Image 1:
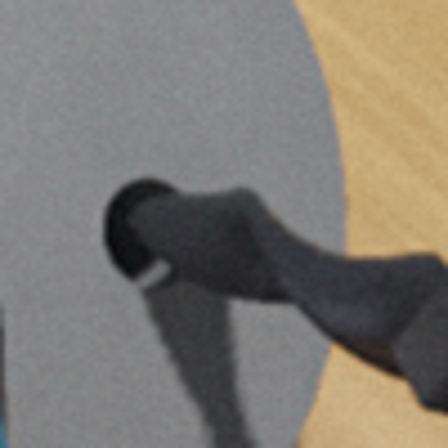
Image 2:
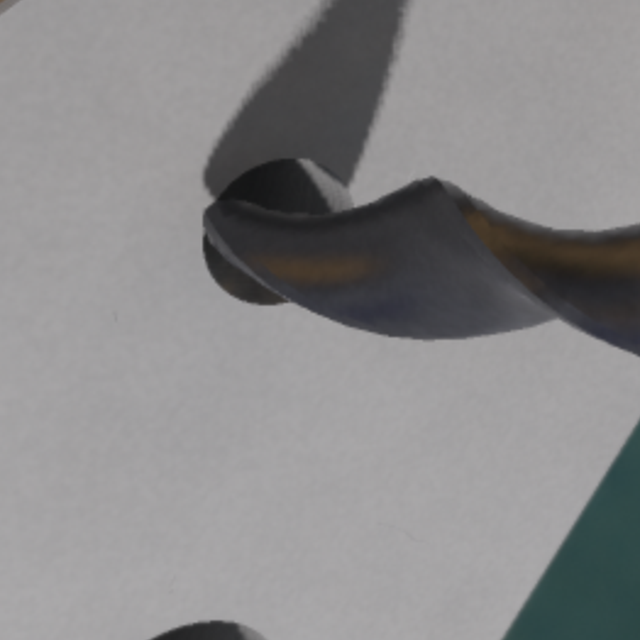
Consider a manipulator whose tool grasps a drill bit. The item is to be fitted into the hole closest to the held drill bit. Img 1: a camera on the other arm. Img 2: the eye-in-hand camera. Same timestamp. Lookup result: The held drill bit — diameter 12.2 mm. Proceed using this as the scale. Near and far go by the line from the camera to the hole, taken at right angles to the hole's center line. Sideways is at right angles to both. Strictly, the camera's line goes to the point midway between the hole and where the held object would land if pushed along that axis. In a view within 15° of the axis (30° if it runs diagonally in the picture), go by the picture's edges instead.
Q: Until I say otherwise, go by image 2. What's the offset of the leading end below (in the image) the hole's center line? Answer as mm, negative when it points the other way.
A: 2
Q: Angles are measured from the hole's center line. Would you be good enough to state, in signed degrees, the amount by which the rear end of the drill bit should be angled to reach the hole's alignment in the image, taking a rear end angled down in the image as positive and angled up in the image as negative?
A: +18°
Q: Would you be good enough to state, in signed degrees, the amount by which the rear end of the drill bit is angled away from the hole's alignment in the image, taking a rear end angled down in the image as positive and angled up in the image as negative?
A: -18°
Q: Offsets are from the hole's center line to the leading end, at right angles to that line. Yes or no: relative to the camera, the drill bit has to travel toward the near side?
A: No
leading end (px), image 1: (175, 216)
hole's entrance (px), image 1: (151, 232)
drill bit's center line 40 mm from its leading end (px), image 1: (395, 307)
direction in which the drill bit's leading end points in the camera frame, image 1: [-0.41, -0.31, 0.86]
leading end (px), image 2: (264, 245)
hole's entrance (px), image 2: (282, 232)
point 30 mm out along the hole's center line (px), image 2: (469, 364)
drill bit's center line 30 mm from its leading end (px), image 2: (523, 265)
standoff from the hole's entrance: 2 mm
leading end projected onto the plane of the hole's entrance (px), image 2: (252, 236)
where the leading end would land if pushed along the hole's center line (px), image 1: (164, 218)
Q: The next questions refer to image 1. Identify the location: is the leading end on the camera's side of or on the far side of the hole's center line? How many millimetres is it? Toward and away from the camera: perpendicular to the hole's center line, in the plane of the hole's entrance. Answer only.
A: far side, 2 mm
